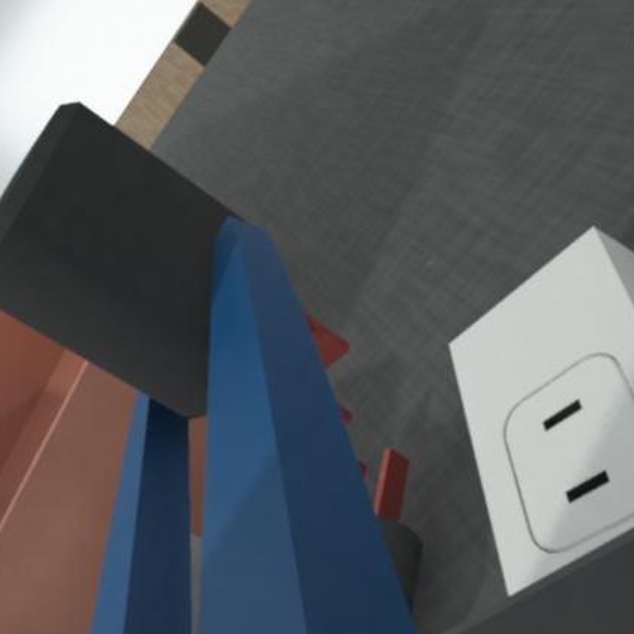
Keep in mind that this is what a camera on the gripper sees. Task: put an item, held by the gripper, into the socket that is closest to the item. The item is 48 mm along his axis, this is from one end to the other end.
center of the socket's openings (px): (573,449)
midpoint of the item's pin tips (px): (335,393)
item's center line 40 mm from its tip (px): (75,223)
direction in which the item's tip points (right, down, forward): [0.79, 0.49, 0.36]
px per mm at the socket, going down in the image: 7.0
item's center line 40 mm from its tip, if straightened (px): (53,263)
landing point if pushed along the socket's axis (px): (533,484)

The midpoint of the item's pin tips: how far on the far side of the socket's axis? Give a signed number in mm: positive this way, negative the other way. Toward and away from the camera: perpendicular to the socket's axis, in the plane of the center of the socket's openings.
+3.8

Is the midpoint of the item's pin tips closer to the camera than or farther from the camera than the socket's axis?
farther

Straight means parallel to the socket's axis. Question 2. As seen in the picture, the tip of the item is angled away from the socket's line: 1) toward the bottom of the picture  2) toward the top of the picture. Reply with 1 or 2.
1

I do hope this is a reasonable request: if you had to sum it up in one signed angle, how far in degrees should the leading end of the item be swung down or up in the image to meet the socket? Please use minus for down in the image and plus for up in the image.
+7.4°

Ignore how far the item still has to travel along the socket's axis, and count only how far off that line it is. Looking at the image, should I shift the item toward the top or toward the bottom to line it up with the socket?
Shift it toward the top of the image.

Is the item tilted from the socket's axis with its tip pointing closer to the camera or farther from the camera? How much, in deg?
farther, 0.7°
